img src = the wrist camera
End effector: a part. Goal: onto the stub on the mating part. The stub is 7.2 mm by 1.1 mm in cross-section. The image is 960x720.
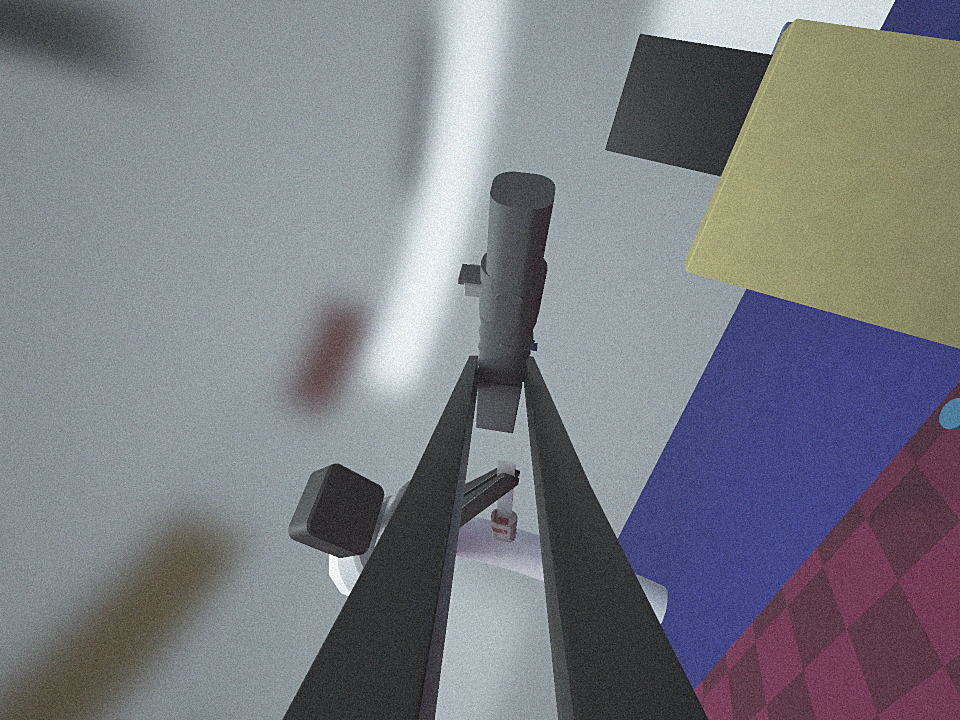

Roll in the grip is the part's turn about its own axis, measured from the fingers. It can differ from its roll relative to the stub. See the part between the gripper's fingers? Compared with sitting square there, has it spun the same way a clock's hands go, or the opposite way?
It has spun the same way as a clock's hands, by 7°.
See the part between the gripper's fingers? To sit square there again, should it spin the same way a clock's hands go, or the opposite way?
It should spin the opposite way to a clock's hands, by 7°.
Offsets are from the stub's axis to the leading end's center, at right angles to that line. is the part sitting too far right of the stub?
no
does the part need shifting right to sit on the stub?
yes
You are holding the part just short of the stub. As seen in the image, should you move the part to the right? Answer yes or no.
Yes
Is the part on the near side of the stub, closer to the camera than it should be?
Yes
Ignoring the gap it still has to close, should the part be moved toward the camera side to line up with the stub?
No
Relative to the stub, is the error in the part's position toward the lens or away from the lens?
Toward the lens
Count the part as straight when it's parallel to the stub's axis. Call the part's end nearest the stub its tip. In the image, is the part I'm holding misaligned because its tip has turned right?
No
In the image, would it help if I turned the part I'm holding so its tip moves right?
Yes
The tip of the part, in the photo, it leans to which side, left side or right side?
left
